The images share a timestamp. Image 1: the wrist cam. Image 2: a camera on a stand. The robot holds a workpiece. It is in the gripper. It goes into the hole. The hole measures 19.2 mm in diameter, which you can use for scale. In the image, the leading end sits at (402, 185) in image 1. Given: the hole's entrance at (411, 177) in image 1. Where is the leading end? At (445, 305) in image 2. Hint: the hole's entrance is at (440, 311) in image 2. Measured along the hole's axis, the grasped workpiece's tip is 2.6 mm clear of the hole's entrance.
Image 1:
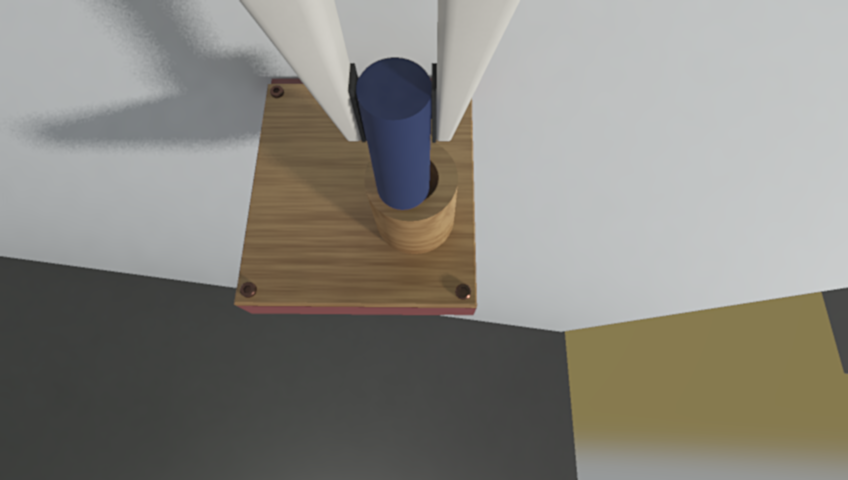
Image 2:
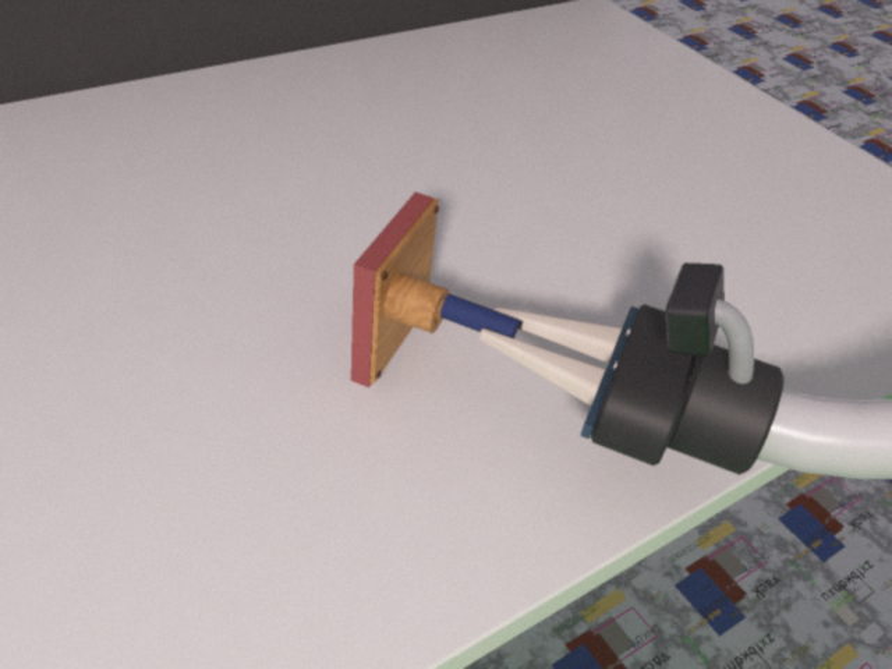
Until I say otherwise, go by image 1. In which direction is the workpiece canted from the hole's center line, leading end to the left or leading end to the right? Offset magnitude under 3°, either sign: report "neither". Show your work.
Leading end at (402, 185)
50 mm back along its center line: (394, 90)
If it were straight, that would be at (389, 89)
The difference has a component of 5.1 px to the right
At about 4.29 px/mm, that's 5.1 / 4.29 = 1.2 mm
Its rear end leans asin(1.2 / 50) = 1° that way, so its leading end points to the left
Answer: neither

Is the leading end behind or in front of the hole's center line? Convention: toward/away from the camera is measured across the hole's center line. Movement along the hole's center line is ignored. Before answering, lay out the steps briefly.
Image 1: leading end at (402, 185), hole at (411, 177)
Image 2: leading end at (445, 305), hole at (440, 311)
Let g be the gap along the axis, d the offset away from image 1's camera, and s the offset to the right in image 1
s ≈ -3.1 mm
In image 1 it looks -2.4 mm out along the axis: 0.47 g + 0.89 d + 0.02 s = -2.4
In image 2 it looks 2.2 mm out along the axis: 0.97 g + 0.18 d - 0.15 s = 2.2
Solving: g = 2.5 mm, d = -4.0 mm
Answer: In front

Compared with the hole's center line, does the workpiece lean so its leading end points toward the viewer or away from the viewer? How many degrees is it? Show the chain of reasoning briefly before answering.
Leading end at (402, 185)
50 mm back along its center line: (394, 90)
If it were straight, that would be at (389, 89)
The difference has a component of 1.8 px toward the viewer
At about 3.56 px/mm, that's 1.8 / 3.56 = 0.5 mm
Its rear end leans asin(0.5 / 50) = 1° that way, so its leading end points away from the viewer
Answer: 1° away
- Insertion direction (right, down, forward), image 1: [0.02, 0.33, 0.94]
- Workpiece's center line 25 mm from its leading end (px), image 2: (479, 318)
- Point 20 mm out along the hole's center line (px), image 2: (467, 321)
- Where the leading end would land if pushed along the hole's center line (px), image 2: (442, 304)
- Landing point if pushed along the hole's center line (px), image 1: (403, 189)

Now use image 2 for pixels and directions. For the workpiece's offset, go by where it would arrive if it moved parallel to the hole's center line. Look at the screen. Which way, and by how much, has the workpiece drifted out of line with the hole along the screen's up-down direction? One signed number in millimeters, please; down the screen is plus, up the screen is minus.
-4.9 mm
